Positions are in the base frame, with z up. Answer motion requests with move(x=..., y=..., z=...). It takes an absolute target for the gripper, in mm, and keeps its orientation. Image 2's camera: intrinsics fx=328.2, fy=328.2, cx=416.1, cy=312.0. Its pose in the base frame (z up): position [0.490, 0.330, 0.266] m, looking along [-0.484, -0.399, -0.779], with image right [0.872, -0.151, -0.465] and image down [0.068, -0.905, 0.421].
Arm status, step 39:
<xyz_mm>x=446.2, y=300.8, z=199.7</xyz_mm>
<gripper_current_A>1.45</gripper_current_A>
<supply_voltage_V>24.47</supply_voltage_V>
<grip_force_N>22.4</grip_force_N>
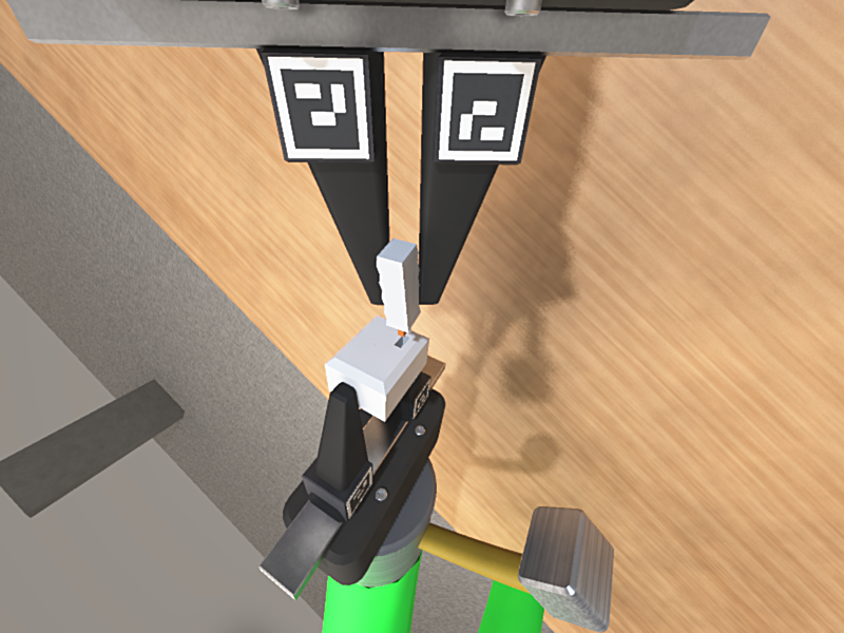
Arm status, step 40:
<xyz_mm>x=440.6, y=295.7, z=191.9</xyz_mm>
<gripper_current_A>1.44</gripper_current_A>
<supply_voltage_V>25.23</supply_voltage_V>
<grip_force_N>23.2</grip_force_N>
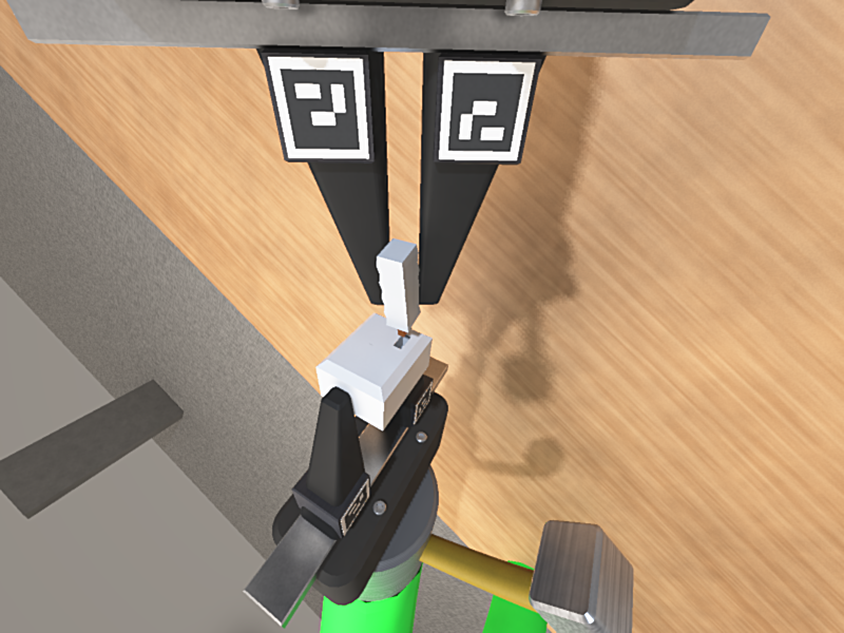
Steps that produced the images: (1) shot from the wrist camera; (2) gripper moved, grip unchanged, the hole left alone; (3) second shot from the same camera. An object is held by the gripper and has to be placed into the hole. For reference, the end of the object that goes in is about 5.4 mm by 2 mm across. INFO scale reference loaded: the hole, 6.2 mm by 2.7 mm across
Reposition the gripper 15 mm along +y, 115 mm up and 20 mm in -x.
move(x=420.6, y=310.7, z=306.9)
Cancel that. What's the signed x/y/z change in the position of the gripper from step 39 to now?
x=-5.6, y=-5.1, z=-7.8
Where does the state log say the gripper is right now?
x=440.6, y=295.7, z=191.9
